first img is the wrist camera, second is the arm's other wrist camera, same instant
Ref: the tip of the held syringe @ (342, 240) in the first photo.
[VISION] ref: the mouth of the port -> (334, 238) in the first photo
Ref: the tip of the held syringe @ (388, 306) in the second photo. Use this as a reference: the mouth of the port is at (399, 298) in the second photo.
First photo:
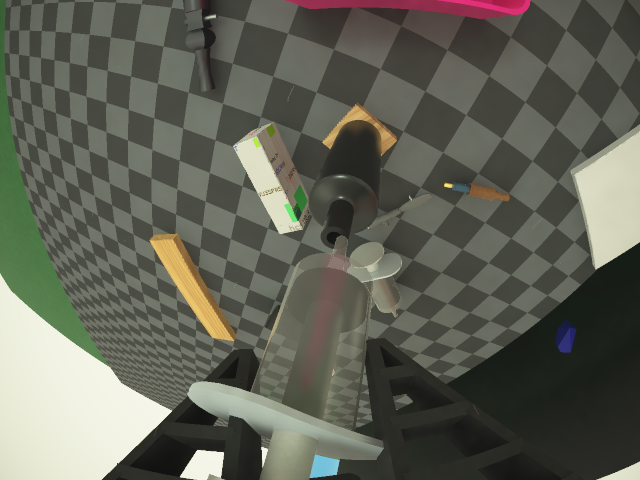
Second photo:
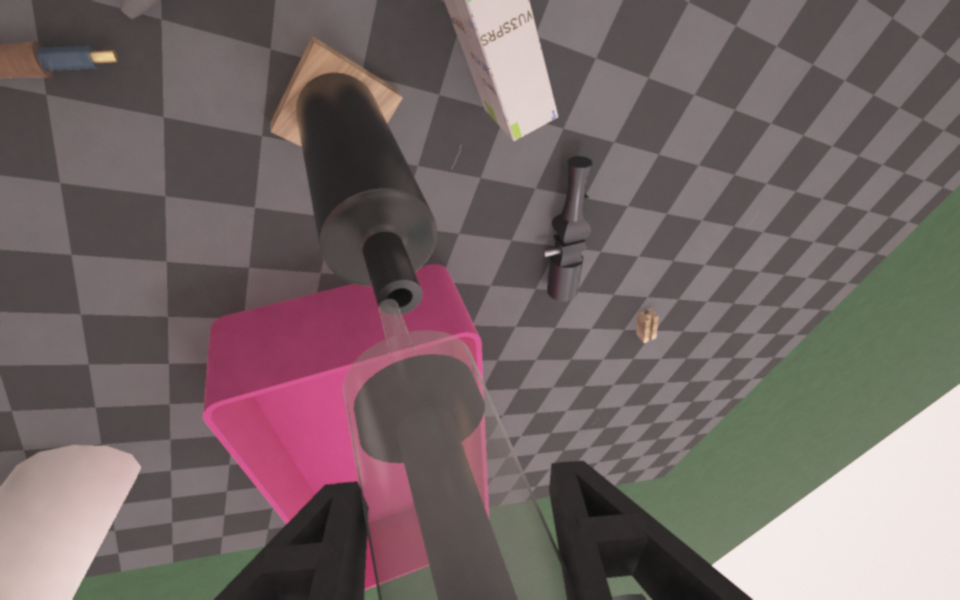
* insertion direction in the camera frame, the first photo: [0.20, -0.62, 0.76]
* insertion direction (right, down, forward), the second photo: [-0.32, -0.65, 0.69]
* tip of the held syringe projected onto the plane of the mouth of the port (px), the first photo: (342, 238)
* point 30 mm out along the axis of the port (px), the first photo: (317, 304)
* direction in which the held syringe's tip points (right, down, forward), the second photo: [-0.32, -0.64, 0.70]
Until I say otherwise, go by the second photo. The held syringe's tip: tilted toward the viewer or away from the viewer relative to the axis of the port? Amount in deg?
1.1 degrees away
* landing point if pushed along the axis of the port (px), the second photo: (387, 302)
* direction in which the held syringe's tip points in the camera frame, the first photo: [0.19, -0.63, 0.75]
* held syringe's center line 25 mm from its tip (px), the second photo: (416, 399)
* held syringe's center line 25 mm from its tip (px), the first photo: (329, 295)
